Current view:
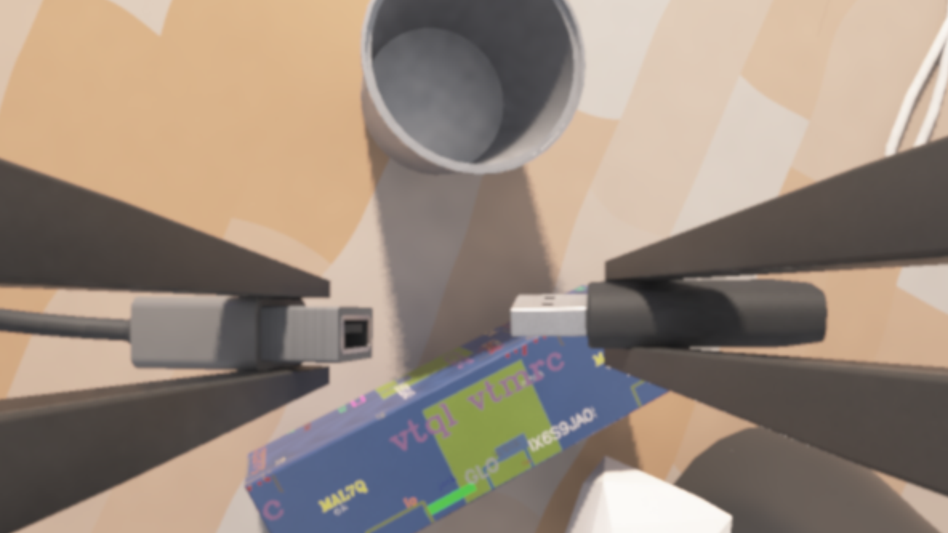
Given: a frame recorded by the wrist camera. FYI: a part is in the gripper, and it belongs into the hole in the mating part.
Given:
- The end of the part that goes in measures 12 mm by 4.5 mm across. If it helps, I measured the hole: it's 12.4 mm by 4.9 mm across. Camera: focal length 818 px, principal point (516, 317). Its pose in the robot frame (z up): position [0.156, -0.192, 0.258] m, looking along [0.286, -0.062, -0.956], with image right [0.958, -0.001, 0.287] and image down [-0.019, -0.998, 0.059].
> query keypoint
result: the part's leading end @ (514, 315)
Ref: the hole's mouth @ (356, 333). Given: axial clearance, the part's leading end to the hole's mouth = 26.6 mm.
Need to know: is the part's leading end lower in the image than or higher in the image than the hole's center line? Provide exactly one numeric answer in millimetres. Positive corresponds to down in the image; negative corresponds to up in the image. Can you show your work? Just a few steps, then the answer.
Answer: Tip at (514, 315), hole at (356, 333)
Gap along the axis ≈ 26.6 mm
Pushed straight in, it lands at (359, 313)
Its miss has a component of 20.0 px up in the image
Scale that way ≈ 5.92 px/mm
Offset = 20.0 / 5.92 = 3.4 mm
Answer: -3.4

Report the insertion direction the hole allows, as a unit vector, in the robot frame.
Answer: [-0.90, 0.00, -0.43]

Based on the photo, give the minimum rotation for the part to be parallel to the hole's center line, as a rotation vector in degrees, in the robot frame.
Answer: [0, -3, -1]

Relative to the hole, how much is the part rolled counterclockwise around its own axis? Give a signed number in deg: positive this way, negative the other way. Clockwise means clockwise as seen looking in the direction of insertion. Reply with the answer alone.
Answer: 12

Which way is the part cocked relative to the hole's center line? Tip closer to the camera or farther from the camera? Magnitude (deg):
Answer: 3 degrees closer

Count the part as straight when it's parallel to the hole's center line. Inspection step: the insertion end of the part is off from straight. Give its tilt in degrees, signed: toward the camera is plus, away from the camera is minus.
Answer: 3°

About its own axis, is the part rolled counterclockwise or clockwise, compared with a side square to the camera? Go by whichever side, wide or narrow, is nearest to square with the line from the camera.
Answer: counterclockwise

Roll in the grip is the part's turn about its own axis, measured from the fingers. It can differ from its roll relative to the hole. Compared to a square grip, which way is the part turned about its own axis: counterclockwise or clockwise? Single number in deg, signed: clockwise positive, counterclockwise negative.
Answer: -12

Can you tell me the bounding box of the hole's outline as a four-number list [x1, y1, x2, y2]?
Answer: [342, 319, 368, 349]

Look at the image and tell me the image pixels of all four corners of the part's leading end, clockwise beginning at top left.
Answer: (517, 294), (518, 320), (511, 336), (510, 309)

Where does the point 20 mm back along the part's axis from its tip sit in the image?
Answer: (637, 313)

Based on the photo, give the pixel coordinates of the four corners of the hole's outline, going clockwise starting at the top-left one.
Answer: (342, 319), (368, 319), (368, 346), (342, 349)

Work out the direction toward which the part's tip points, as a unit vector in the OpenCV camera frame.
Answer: [-0.99, 0.01, 0.11]

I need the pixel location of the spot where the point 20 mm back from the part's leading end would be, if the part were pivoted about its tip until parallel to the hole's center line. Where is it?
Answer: (637, 316)
